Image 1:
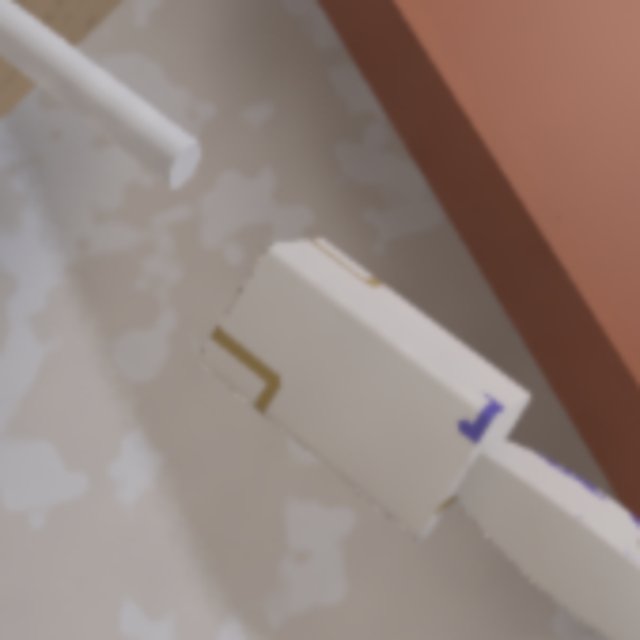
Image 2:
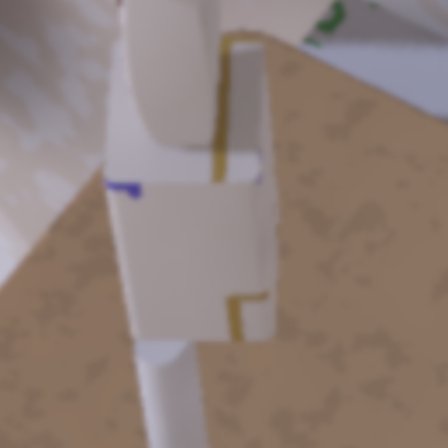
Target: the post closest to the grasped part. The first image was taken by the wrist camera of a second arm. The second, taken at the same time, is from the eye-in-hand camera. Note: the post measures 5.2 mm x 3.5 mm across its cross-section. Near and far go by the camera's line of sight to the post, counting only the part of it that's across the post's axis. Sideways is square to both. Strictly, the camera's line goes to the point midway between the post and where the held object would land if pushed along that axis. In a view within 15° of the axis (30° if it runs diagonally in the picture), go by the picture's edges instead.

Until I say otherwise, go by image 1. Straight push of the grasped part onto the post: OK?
No. Turn the grasped part 32° clockwise, as seen from its tail end. Move the grasped part 4.3 mm up in the image and 0.6 mm farther from the camera. Then guide it straight on.
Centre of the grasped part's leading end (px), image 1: (260, 296)
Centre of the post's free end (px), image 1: (185, 165)
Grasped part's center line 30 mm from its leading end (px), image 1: (591, 553)
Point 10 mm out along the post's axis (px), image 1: (282, 239)
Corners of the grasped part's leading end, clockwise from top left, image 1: (268, 241), (322, 236), (253, 347), (192, 362)
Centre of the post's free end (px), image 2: (163, 338)
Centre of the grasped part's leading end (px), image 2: (206, 273)
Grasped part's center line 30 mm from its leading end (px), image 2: (173, 19)
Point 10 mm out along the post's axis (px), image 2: (153, 265)
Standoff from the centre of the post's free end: 11.4 mm
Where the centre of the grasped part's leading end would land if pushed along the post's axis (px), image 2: (215, 356)
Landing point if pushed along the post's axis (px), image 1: (148, 208)
